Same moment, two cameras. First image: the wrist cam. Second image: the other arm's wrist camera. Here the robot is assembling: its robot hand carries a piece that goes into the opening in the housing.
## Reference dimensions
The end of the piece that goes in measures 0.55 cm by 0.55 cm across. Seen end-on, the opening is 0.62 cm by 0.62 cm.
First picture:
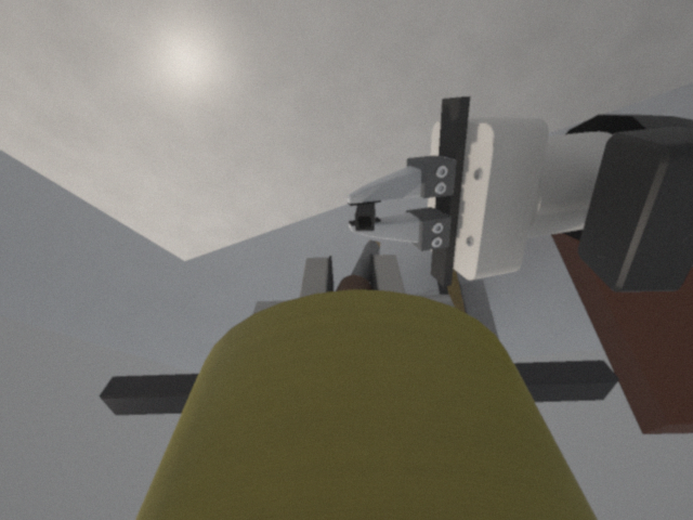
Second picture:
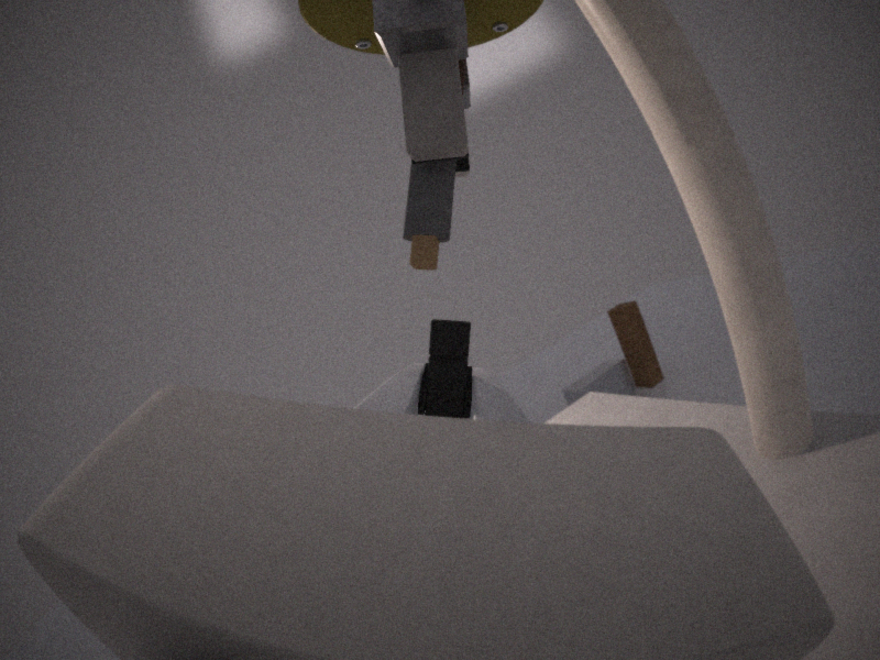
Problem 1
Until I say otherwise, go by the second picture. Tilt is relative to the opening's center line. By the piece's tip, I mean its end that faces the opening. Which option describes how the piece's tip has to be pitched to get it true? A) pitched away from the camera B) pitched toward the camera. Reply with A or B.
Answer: A
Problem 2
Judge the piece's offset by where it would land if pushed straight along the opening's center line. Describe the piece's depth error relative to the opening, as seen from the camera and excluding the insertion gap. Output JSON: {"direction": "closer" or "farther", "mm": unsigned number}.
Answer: {"direction": "closer", "mm": 4.2}
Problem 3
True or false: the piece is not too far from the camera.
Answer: True
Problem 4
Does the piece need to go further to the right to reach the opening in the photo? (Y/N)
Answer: Y
